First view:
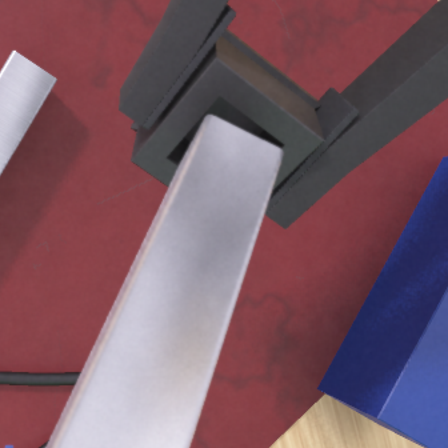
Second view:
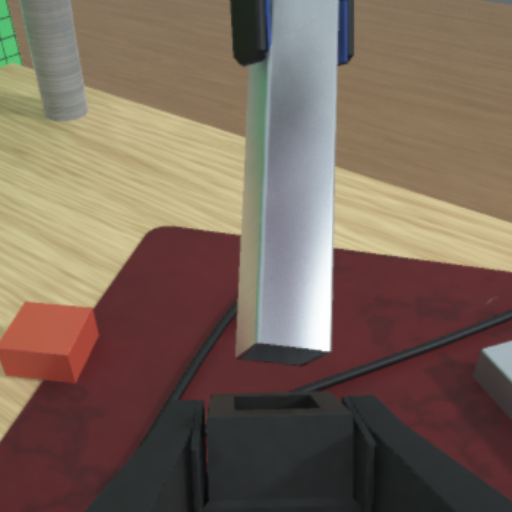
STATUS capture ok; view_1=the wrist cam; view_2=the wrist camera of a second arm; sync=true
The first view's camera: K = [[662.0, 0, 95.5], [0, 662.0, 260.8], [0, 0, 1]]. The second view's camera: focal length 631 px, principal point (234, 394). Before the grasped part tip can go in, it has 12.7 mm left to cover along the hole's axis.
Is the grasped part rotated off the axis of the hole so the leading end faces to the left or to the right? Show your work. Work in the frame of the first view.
Leading end at (228, 161)
50 mm back along its center line: (165, 317)
If it were straight, that would be at (234, 286)
The difference has a component of 72.0 px to the left
At about 5.39 px/mm, that's 72.0 / 5.39 = 13.4 mm
Its tail end leans asin(13.4 / 50) = 16° that way, so its leading end points to the right
Answer: Right
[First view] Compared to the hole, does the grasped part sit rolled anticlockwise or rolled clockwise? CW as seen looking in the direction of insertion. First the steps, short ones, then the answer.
Across its leading end, its midline runs from (191, 142) to (265, 179)
Matched to the hole, that would run from (196, 136) to (259, 186)
So it's rolled about 15° anticlockwise
Answer: Anticlockwise
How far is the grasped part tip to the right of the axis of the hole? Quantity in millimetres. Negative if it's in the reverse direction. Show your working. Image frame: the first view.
Leading end at (228, 161), hole at (224, 151)
Gap along the axis ≈ 12.7 mm
Pushed straight in, it lands at (227, 139)
Its miss has a component of 3.5 px to the right
Scale that way ≈ 3.96 px/mm
Offset = 3.5 / 3.96 = 0.9 mm
Answer: 0.9
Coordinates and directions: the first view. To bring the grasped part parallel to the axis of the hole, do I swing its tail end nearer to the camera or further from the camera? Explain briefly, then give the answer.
Leading end at (228, 161)
50 mm back along its center line: (165, 317)
If it were straight, that would be at (234, 286)
The difference has a component of 38.0 px further from the camera
At about 4.2 px/mm, that's 38.0 / 4.2 = 9.0 mm
Its tail end leans asin(9.0 / 50) = 10° that way, so its leading end points nearer to the camera
Answer: Nearer
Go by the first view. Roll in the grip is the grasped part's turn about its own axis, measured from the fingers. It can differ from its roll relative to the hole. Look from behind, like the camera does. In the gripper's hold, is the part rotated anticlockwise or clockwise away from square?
It's rotated clockwise by 16 degrees.
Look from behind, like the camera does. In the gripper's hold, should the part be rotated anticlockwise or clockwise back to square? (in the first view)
It should be rotated anticlockwise by 16 degrees.
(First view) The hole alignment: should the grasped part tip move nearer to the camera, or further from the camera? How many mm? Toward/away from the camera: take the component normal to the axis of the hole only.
Further, 3.5 mm
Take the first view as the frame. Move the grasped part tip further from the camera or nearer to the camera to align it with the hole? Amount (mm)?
Further, 3.5 mm
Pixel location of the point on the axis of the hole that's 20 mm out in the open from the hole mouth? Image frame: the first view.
(225, 189)
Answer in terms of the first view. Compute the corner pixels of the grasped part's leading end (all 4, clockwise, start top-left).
(207, 112), (286, 151), (247, 205), (176, 170)
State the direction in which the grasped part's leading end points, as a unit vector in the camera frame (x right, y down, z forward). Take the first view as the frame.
[0.37, -0.70, 0.61]
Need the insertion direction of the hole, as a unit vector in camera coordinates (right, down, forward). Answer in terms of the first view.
[0.14, -0.57, 0.81]
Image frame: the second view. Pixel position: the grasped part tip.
(281, 355)
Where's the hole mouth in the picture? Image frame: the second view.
(274, 402)
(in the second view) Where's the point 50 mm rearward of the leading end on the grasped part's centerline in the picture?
(287, 175)
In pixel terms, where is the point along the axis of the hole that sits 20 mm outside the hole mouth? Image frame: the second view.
(273, 326)
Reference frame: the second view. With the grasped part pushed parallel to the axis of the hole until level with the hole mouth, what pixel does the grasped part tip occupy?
(282, 403)
